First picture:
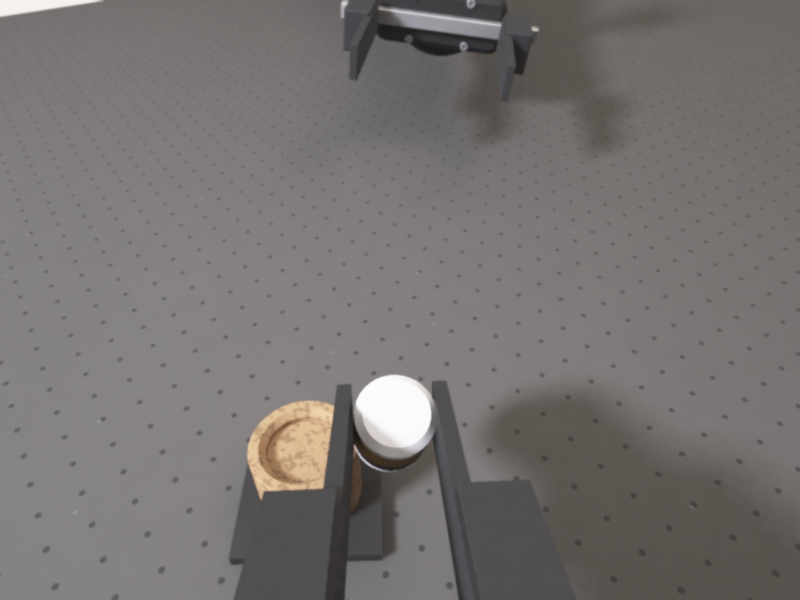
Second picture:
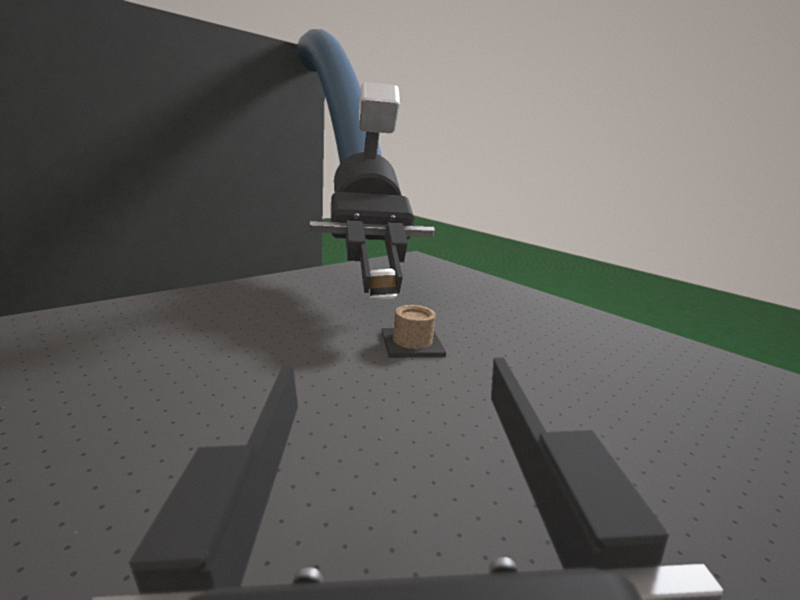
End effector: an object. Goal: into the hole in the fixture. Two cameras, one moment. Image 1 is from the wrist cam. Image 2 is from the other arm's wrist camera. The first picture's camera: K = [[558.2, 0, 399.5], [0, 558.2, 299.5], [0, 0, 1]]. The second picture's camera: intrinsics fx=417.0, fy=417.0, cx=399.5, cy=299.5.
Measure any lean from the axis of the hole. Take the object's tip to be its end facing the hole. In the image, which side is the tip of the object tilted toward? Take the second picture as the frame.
Right
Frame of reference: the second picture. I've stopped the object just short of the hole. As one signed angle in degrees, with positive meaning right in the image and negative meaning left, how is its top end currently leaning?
-9.2°
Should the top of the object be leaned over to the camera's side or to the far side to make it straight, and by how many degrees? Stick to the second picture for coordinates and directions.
To the camera's side, 19.8 degrees.
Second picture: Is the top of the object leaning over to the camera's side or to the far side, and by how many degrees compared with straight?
To the far side, 19.8 degrees.
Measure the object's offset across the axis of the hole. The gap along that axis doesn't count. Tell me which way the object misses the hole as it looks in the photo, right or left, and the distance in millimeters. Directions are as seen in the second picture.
Left, 26.9 millimeters
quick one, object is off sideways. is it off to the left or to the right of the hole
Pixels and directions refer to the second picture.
to the left
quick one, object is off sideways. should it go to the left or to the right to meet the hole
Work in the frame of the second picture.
to the right
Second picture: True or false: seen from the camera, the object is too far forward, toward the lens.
True
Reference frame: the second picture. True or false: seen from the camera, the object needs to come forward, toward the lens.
False
